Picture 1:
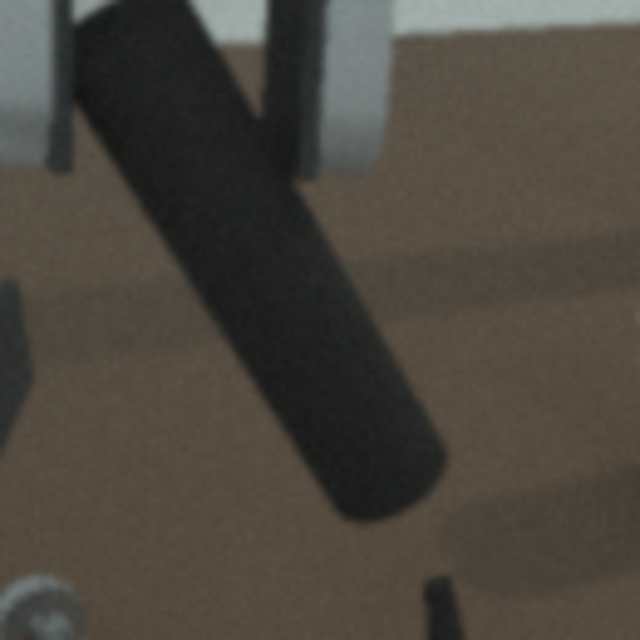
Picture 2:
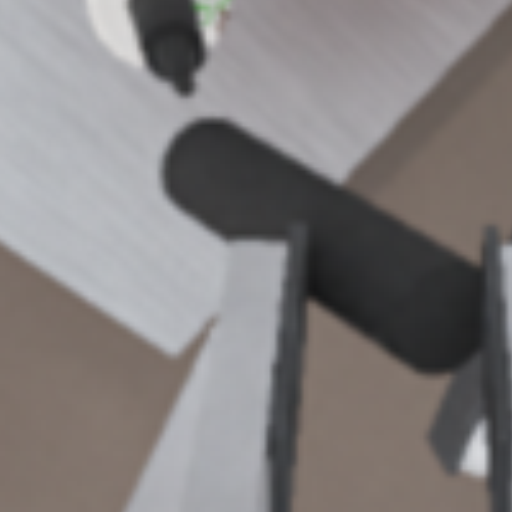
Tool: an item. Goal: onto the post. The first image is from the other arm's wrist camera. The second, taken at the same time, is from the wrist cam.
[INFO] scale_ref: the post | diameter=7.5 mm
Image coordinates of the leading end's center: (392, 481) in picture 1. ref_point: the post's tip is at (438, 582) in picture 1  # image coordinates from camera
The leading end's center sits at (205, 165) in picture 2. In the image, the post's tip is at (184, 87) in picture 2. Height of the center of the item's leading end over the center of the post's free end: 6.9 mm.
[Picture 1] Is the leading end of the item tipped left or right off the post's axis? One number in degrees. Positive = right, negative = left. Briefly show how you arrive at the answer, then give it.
Leading end at (392, 481)
30 mm back along its center line: (200, 163)
If it were straight, that would be at (337, 100)
The difference has a component of 141.7 px left
At about 14.48 px/mm, that's 141.7 / 14.48 = 9.8 mm
Its rear end leans asin(9.8 / 30) = 19° that way, so its leading end points right
Answer: +19

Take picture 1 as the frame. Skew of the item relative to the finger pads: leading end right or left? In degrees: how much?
right, 34°

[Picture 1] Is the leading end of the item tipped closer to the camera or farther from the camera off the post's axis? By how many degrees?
farther, 11°

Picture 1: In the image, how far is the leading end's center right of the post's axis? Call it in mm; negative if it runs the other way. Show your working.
Leading end at (392, 481), post at (438, 582)
Gap along the axis ≈ 6.9 mm
Pushed straight on, it lands at (403, 559)
Its miss has a component of 31.0 px left
Scale that way ≈ 12.8 px/mm
Offset = 31.0 / 12.8 = 2.4 mm
Answer: -2.4

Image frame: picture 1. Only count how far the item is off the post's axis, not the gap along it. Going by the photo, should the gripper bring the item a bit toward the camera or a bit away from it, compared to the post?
A bit toward the camera, 4.8 mm.

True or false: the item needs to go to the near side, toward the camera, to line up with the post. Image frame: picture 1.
True
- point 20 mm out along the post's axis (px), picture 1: (405, 340)
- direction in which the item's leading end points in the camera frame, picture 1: [0.37, 0.73, 0.57]
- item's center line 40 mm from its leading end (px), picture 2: (439, 314)
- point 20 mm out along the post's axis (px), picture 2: (209, 175)
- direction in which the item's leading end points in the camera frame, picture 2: [-0.58, -0.39, 0.72]
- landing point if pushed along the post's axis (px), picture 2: (197, 136)
